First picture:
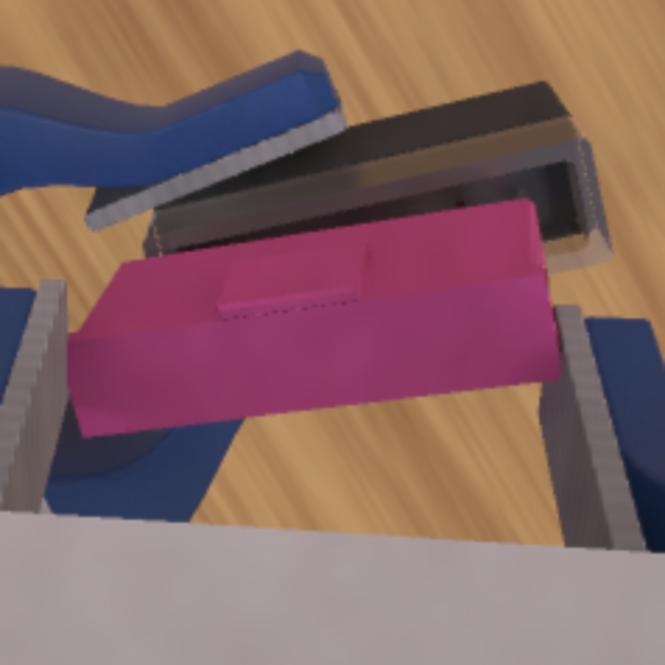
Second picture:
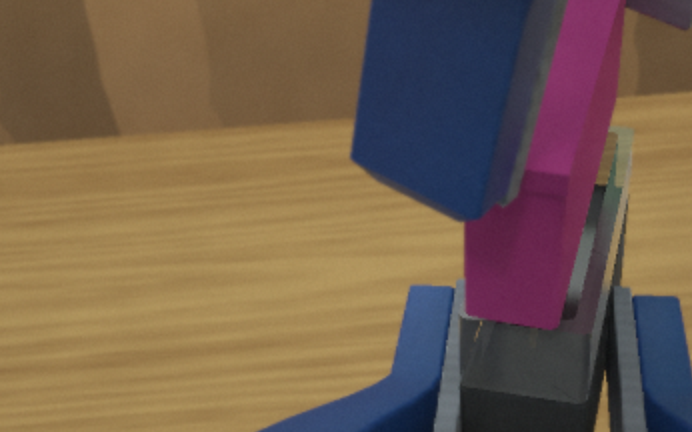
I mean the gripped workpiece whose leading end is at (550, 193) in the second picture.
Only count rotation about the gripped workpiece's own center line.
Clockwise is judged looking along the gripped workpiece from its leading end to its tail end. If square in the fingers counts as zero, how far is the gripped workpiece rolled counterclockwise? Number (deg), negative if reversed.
-15
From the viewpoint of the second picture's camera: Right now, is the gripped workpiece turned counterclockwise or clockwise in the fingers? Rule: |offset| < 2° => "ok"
Counterclockwise
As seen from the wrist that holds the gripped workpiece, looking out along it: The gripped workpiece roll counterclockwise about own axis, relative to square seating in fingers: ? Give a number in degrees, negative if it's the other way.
15
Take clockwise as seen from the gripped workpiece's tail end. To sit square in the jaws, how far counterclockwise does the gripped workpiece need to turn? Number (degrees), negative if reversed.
-15
